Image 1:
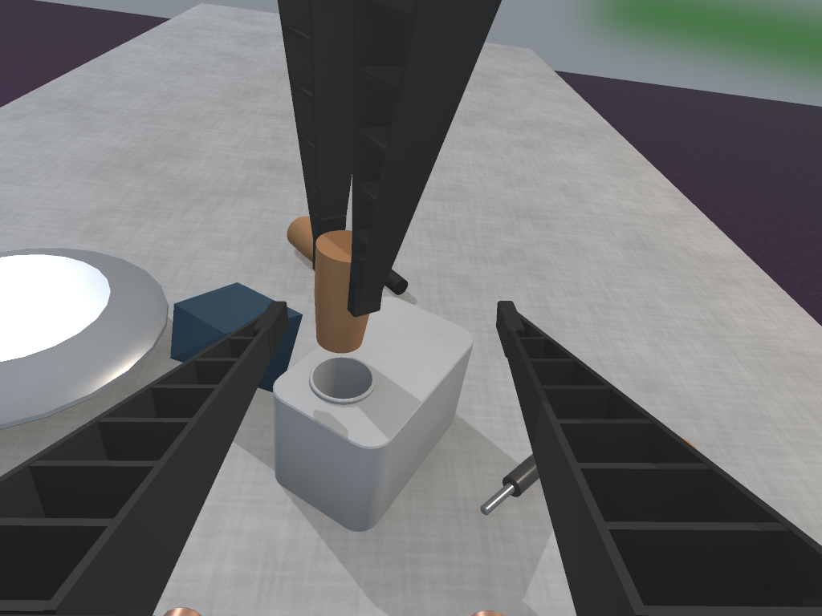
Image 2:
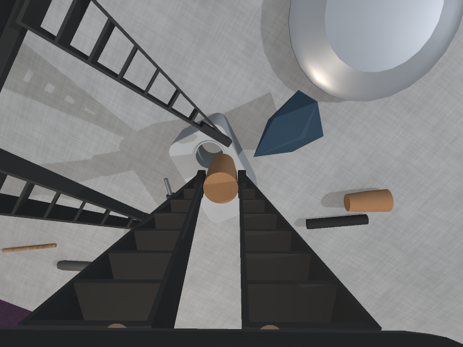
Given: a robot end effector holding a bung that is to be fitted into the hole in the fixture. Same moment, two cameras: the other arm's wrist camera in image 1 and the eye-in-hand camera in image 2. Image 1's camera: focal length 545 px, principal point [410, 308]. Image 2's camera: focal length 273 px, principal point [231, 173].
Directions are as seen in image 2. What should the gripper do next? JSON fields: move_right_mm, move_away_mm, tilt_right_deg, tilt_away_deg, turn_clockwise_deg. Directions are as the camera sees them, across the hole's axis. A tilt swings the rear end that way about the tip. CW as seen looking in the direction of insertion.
{"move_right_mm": -11.2, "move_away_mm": -1.3, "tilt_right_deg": -1, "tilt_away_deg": -2, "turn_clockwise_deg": 0}
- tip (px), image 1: [339, 338]
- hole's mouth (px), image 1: [342, 377]
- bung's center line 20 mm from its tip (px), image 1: [344, 293]
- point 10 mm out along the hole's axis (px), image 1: [344, 356]
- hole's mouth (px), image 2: [209, 155]
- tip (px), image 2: [223, 164]
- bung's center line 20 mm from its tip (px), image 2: [221, 175]
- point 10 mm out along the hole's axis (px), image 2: [208, 160]
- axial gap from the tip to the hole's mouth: 0.9 cm
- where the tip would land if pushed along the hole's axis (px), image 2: [223, 160]
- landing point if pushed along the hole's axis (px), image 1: [338, 356]
